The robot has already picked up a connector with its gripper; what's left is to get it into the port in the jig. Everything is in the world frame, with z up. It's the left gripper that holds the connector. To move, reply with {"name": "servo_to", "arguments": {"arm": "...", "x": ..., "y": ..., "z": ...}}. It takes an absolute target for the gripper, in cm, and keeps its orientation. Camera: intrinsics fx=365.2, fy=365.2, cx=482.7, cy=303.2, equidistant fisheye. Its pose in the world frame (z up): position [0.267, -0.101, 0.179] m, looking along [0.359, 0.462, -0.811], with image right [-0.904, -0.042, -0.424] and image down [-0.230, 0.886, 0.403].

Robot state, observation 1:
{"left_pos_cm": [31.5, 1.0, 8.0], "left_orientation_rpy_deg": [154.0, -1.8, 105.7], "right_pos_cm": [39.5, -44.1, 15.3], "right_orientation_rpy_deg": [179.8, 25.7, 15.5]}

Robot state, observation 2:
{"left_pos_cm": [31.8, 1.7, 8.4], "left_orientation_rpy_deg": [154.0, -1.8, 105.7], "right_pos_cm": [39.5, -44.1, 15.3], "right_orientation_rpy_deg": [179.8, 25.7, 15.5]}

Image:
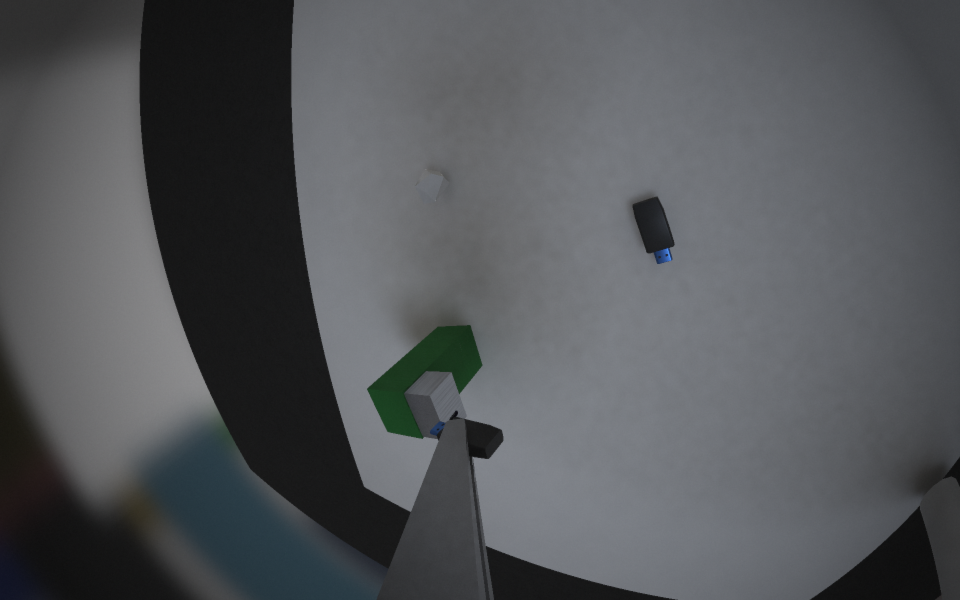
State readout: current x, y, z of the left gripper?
[31.8, 1.7, 8.4]
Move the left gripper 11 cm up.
{"name": "servo_to", "arguments": {"arm": "left", "x": 31.8, "y": 1.7, "z": 19.4}}
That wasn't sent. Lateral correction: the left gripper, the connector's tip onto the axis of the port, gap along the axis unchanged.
{"name": "servo_to", "arguments": {"arm": "left", "x": 31.4, "y": 2.9, "z": 6.2}}
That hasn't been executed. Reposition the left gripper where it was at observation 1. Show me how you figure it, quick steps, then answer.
Now at [31.8, 1.7, 8.4]
Move by [-0.3, -0.7, -0.4]
x: 31.8 - 0.3 = 31.5
y: 1.7 - 0.7 = 1.0
z: 8.4 - 0.4 = 8.0
=> {"name": "servo_to", "arguments": {"arm": "left", "x": 31.5, "y": 1.0, "z": 8.0}}
